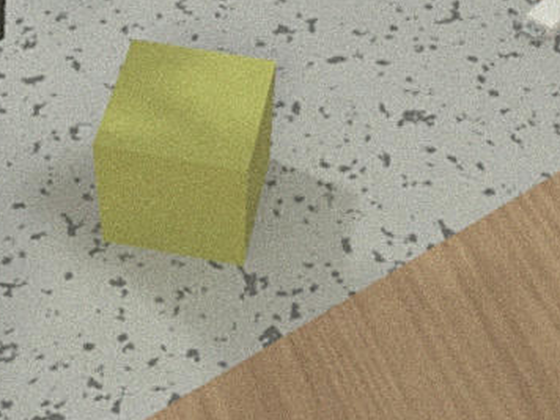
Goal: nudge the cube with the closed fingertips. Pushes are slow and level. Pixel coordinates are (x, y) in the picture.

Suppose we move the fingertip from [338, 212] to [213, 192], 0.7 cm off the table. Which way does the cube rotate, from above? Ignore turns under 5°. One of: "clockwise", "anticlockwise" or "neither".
neither
